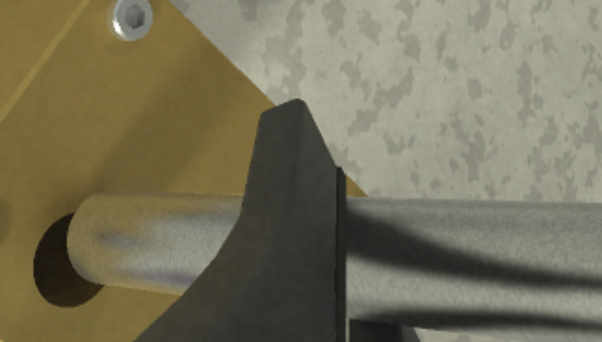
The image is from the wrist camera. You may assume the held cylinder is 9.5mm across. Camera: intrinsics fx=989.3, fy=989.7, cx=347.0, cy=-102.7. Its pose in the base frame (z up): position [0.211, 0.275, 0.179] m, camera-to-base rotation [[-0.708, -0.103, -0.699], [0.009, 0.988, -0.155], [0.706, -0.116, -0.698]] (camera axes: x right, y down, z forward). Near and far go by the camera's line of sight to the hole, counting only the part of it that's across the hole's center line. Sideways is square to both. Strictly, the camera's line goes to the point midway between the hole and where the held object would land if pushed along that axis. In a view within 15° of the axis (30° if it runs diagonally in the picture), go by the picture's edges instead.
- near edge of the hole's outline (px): [36, 249]
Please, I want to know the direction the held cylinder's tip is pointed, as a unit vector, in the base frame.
[0.02, 0.07, -1.00]
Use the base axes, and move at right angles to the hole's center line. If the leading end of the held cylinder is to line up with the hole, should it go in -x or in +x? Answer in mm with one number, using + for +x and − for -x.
+1.9
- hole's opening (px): [75, 259]
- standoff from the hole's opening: 3.0 mm
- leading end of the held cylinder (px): [106, 236]
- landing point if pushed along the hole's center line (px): [91, 233]
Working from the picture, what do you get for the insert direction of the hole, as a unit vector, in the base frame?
[0.00, 0.00, -1.00]
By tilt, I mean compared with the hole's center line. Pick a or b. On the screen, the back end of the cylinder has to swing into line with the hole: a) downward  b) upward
a
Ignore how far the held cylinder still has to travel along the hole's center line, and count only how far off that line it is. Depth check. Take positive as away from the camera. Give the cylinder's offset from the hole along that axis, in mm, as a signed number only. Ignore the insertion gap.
+1.0
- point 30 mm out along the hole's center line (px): [252, 307]
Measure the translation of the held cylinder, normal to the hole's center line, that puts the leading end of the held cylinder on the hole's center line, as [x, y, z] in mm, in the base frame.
[1.9, 2.5, 0.0]
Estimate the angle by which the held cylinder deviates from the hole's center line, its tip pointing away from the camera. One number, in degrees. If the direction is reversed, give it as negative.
0
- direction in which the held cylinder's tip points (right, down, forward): [-0.72, 0.18, 0.67]
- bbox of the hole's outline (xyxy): [33, 212, 115, 307]
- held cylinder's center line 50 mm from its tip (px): [483, 266]
